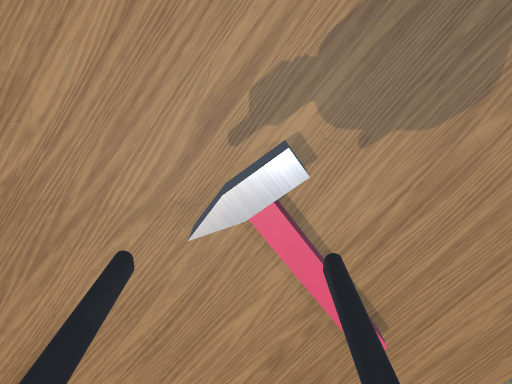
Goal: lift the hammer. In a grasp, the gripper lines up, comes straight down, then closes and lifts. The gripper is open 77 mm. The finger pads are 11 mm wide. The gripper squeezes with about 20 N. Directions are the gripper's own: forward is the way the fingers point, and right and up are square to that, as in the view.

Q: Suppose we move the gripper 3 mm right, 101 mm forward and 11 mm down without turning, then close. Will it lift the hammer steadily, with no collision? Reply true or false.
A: true
